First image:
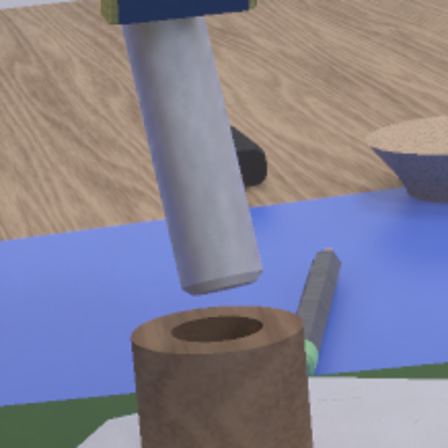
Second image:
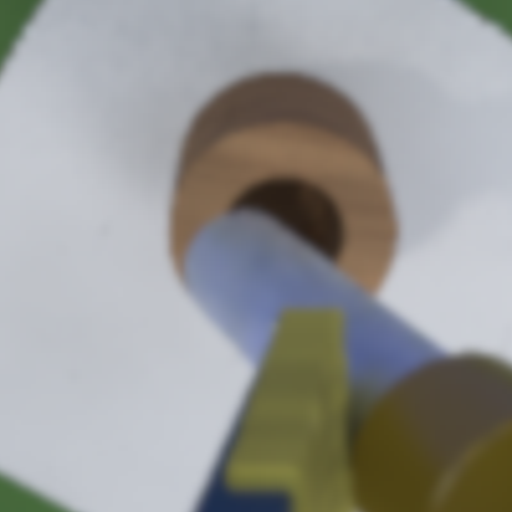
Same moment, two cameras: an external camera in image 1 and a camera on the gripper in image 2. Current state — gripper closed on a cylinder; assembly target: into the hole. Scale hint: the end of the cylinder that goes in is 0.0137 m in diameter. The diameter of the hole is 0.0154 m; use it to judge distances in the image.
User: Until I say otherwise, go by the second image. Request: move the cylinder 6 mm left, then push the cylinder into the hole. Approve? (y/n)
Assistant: No. That move goes the wrong way. Tilt the cylinder's tail end 19 degrees left and 4 degrees farther from the camera, pivoting on its leading end. Shift the cylinder 6 mm right. Then slide it straight in.
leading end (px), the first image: (224, 288)
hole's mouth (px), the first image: (216, 328)
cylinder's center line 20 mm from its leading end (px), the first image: (197, 170)
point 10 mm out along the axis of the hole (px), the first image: (211, 270)
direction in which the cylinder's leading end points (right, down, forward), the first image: [0.22, 0.97, -0.12]
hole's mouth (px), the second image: (283, 235)
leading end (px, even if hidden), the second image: (235, 263)
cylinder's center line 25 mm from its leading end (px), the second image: (313, 333)
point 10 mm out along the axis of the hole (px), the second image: (285, 265)
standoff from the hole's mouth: 8 mm
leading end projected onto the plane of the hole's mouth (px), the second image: (236, 239)
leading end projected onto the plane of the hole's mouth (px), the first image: (228, 337)
